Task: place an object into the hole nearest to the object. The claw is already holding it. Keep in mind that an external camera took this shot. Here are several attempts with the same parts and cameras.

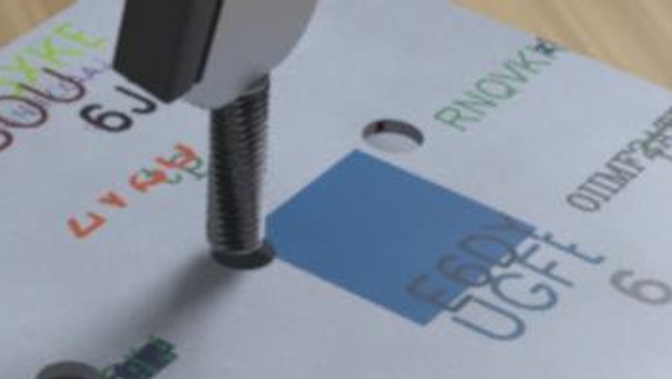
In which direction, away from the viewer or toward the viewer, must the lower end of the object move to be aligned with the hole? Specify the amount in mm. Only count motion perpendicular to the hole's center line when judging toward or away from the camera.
0 mm
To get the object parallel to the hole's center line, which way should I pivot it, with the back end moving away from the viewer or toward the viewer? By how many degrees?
away, 2°
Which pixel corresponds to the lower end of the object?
(234, 238)
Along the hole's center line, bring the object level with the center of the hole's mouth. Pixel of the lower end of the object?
(233, 252)
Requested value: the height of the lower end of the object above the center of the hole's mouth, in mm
2 mm

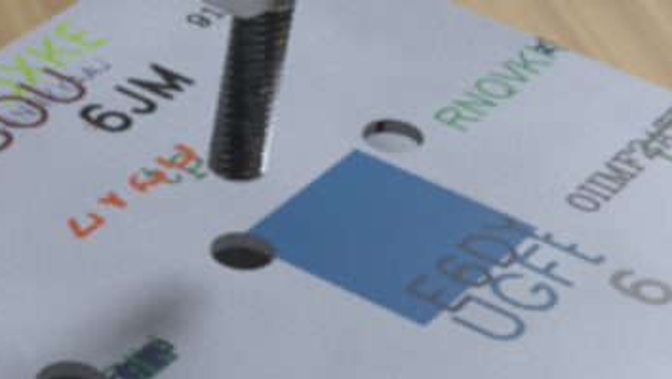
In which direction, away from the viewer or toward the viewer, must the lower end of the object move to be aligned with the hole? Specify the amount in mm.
toward, 1 mm
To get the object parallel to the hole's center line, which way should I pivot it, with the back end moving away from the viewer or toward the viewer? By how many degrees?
toward, 3°
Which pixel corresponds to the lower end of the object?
(235, 168)
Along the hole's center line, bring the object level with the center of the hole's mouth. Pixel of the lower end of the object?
(228, 244)
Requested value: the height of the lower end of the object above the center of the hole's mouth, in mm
12 mm

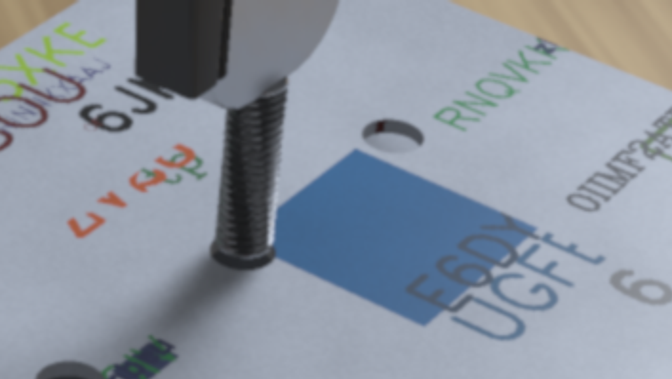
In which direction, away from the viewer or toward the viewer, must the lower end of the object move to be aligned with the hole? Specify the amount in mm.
0 mm
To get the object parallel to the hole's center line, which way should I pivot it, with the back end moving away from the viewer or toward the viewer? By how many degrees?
0°
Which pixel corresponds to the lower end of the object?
(243, 242)
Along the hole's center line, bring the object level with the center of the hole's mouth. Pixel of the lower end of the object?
(242, 251)
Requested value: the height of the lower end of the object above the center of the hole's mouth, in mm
1 mm

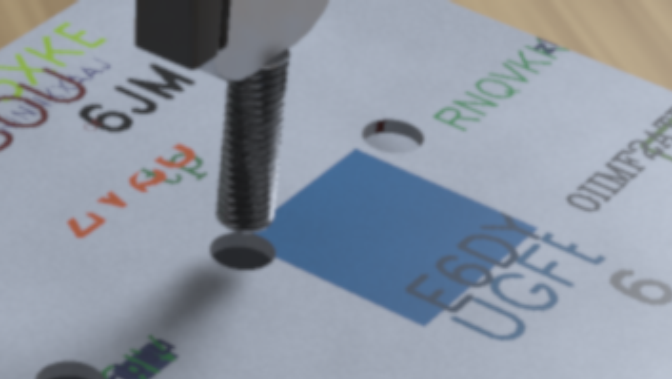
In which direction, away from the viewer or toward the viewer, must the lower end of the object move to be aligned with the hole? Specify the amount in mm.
0 mm
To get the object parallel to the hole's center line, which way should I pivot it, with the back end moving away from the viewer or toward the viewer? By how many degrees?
0°
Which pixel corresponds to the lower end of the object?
(244, 218)
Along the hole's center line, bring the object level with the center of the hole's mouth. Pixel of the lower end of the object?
(241, 251)
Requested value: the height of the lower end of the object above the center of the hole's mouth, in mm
6 mm

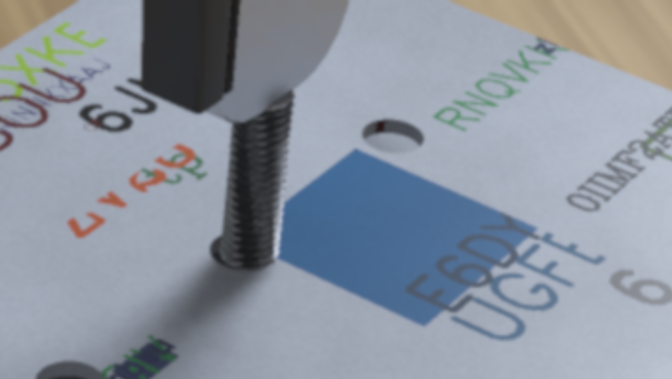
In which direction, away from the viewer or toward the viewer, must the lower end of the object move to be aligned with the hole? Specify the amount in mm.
away, 1 mm
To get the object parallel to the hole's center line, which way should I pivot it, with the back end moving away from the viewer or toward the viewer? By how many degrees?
0°
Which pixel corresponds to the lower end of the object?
(248, 255)
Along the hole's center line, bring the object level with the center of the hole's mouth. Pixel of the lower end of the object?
(248, 256)
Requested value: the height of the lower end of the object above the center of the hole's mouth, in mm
0 mm

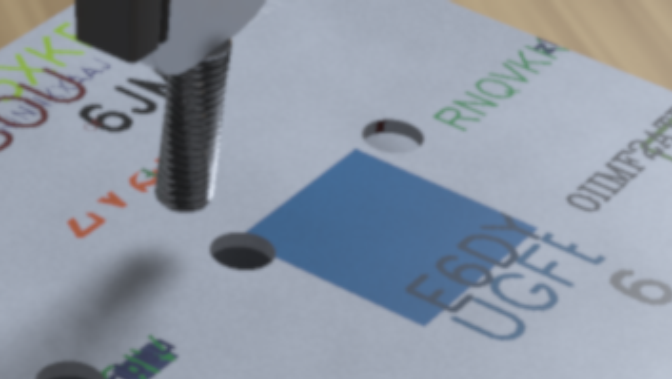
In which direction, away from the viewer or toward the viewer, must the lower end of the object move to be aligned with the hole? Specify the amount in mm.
toward, 3 mm
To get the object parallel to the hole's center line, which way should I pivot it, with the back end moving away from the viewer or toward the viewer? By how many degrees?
away, 5°
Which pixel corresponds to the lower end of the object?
(183, 196)
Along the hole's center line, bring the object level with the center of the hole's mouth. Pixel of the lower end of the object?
(180, 234)
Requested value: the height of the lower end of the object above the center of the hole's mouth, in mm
6 mm

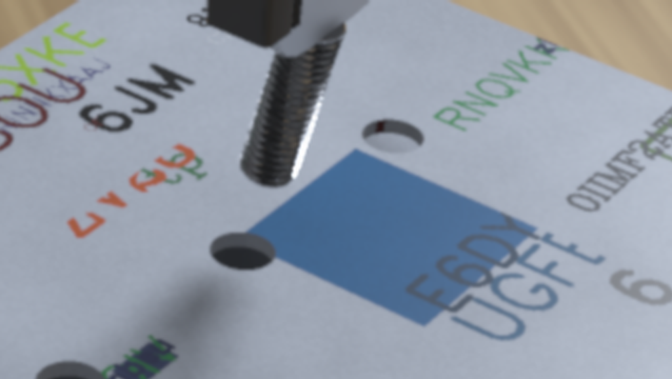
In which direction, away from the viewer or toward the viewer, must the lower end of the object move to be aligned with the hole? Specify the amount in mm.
toward, 4 mm
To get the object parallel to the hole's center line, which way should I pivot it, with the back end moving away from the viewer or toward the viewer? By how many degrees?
away, 8°
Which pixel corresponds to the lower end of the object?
(266, 169)
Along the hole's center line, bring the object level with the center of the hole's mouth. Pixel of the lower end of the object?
(260, 237)
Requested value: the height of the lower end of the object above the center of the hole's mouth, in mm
11 mm

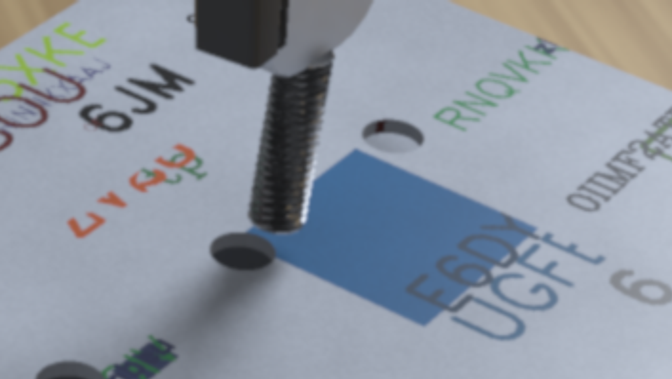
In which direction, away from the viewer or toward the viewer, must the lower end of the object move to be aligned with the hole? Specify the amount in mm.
toward, 2 mm
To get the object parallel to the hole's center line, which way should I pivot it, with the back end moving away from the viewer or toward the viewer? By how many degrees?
toward, 3°
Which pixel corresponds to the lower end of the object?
(275, 220)
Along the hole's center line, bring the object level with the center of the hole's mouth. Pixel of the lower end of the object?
(273, 244)
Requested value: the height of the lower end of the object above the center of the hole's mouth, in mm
4 mm
